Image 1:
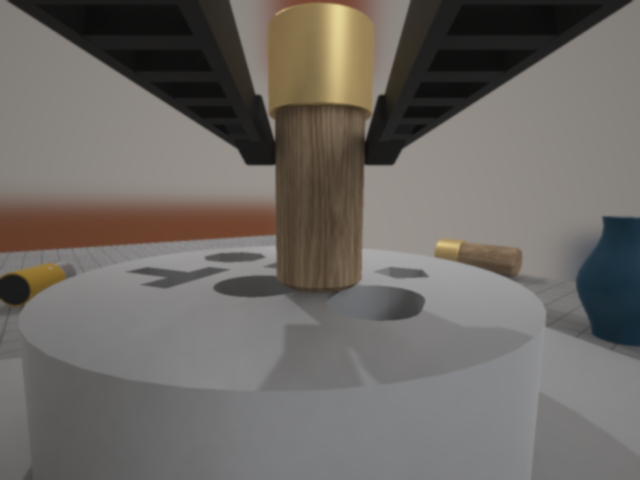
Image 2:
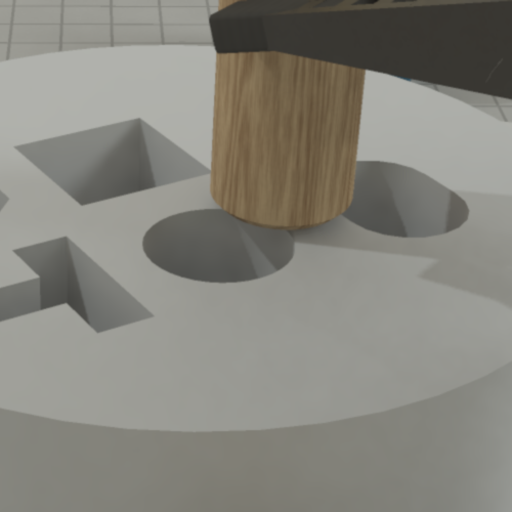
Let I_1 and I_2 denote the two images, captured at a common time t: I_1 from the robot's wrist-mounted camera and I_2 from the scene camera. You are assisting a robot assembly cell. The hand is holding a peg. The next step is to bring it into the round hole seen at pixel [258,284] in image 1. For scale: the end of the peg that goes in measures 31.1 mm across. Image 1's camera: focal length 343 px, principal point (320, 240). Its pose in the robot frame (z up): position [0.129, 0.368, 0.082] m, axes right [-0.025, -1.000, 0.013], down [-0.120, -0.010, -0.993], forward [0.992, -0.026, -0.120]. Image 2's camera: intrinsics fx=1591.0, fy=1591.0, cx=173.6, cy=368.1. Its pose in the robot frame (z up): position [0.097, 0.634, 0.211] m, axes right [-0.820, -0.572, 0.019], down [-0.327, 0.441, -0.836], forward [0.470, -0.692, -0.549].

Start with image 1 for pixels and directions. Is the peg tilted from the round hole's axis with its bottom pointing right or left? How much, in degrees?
right, 0.4°

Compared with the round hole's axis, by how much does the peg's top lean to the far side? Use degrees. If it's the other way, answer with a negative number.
-0.9

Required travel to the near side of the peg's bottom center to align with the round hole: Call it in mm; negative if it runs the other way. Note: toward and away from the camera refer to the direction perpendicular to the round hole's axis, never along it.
-3
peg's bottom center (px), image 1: (319, 281)
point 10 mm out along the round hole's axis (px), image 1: (258, 258)
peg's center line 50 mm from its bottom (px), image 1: (320, 142)
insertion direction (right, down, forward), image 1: [-0.01, 0.99, 0.12]
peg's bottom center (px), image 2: (280, 199)
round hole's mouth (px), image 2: (218, 244)
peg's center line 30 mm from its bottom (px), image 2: (290, 71)
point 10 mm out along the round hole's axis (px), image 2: (220, 201)
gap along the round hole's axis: 2 mm
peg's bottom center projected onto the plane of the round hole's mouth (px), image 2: (280, 206)
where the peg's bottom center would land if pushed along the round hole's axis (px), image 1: (319, 286)

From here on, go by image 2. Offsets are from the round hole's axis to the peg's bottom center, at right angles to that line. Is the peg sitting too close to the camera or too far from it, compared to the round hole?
Too far

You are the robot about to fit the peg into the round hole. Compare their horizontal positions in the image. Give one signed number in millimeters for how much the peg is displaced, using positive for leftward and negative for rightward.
-13 mm

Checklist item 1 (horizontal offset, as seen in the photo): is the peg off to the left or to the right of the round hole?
Right
